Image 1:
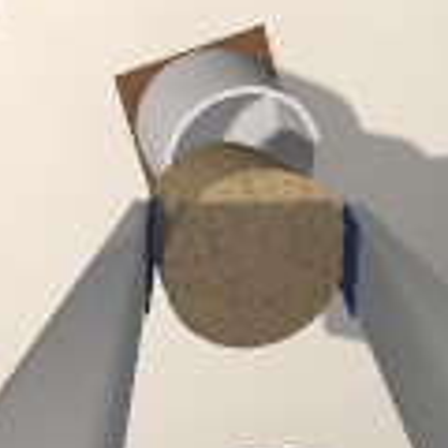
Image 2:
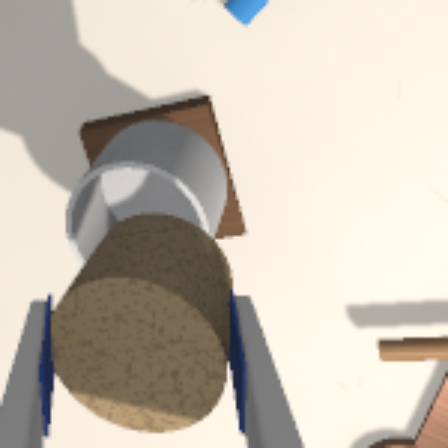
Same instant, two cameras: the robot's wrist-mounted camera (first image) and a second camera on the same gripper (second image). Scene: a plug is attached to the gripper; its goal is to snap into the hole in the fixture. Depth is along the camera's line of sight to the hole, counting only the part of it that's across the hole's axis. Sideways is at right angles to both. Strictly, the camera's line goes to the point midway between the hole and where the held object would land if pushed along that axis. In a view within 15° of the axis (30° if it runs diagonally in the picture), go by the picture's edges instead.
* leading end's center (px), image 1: (218, 212)
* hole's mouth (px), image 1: (243, 165)
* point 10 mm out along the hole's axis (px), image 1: (258, 184)
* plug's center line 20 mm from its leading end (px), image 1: (249, 251)
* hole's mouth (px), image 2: (136, 231)
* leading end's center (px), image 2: (163, 274)
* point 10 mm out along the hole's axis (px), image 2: (124, 253)
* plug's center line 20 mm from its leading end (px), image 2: (140, 339)
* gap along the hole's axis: 18.6 mm
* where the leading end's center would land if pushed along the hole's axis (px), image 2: (180, 231)
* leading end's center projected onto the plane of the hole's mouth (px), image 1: (194, 175)

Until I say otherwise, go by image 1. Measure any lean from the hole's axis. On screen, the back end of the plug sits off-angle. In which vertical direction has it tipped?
Up

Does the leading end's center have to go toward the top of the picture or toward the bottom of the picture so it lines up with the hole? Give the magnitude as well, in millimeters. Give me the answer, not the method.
up, 1.0 mm

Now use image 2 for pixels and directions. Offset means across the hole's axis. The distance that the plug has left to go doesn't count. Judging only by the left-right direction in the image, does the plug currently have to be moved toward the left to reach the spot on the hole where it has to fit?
Yes
